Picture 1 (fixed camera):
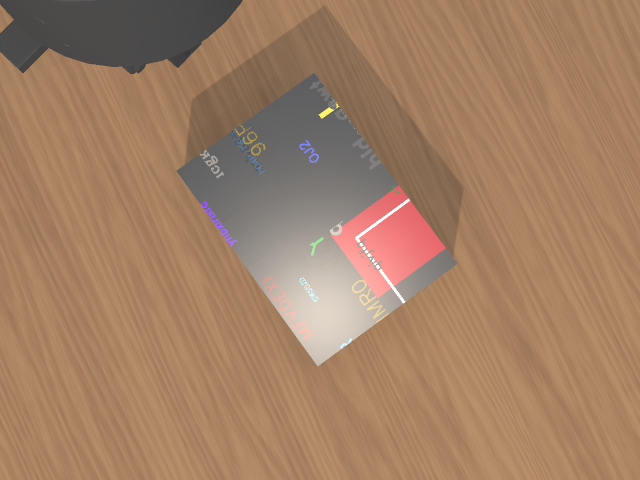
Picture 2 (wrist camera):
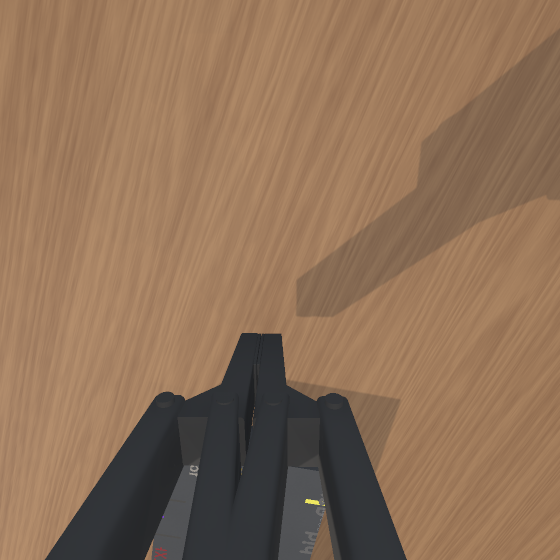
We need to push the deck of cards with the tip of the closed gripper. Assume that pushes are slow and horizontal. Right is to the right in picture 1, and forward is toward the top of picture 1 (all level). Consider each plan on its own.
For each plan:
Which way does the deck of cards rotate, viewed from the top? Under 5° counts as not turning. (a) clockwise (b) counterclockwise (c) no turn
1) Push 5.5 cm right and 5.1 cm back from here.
a
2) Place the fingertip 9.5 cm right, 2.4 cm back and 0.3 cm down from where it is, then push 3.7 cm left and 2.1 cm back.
b
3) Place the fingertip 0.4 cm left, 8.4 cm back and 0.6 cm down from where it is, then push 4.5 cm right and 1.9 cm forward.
a
